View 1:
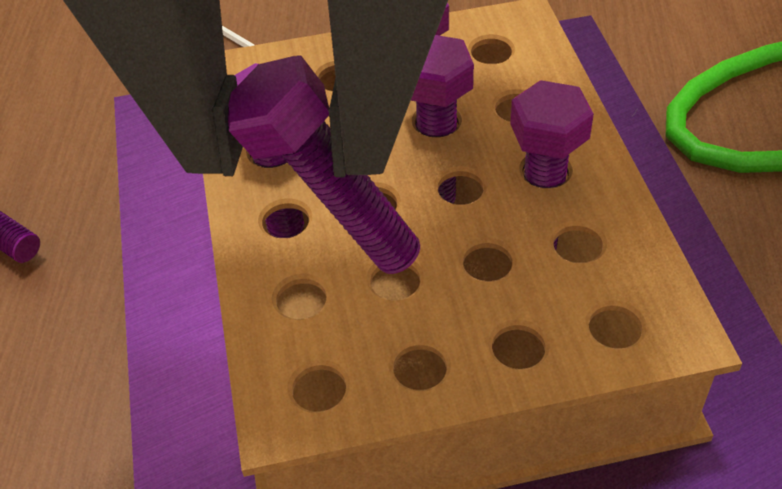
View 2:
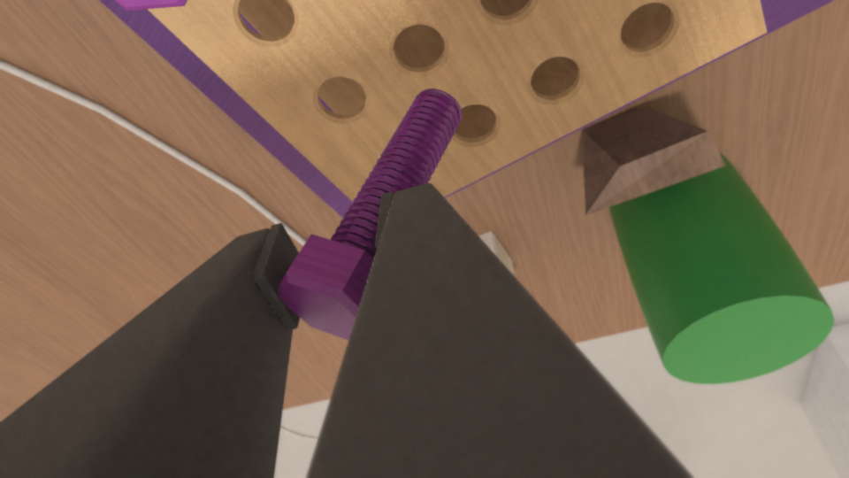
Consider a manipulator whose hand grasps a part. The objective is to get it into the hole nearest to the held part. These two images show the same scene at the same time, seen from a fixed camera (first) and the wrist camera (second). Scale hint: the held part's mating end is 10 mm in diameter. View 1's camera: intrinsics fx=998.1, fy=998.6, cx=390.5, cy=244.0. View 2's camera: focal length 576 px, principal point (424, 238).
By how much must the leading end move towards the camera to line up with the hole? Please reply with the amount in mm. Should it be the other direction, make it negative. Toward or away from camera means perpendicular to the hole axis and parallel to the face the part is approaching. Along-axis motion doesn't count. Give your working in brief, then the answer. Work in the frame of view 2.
View 2: leading end at (439, 107), hole at (419, 51)
View 1: leading end at (399, 254), hole at (395, 277)
Let g be the gap along the axis, d the offset away from view 2's camera, and s the offset to the right in view 2
s ≈ 2.8 mm
In view 2 it looks 10.8 mm out along the axis: 0.49 g + 0.87 d - 0.02 s = 10.8
In view 1 it looks 4.5 mm out along the axis: 0.62 g - 0.74 d - 0.24 s = 4.5
Solving: g = 13.9 mm, d = 4.7 mm
So: +4.7

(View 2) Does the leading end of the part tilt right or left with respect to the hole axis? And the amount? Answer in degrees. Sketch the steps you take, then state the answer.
Leading end at (439, 107)
30 mm back along its center line: (373, 224)
If it were straight, that would be at (452, 217)
The difference has a component of 80.6 px left
At about 6.13 px/mm, that's 80.6 / 6.13 = 13.1 mm
Its tail end leans asin(13.1 / 30) = 26° that way, so its leading end points right
So: 26° right

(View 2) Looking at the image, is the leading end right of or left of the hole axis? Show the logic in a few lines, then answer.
Leading end at (439, 107), hole at (419, 51)
Gap along the axis ≈ 13.8 mm
Pushed straight in, it lands at (434, 69)
Its miss has a component of 13.3 px right
Scale that way ≈ 4.83 px/mm
Offset = 13.3 / 4.83 = 2.8 mm
So: right

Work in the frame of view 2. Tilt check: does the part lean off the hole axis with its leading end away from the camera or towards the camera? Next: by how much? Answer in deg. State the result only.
6° towards

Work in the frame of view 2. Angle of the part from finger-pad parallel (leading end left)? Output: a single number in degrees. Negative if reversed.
-27
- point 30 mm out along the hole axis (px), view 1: (388, 179)
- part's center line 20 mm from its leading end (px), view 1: (347, 192)
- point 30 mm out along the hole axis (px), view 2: (427, 142)
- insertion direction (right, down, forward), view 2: [-0.05, -0.73, 0.68]
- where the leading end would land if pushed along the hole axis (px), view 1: (402, 296)

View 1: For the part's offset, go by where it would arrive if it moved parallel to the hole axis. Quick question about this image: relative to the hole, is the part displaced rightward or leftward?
It's displaced rightward.
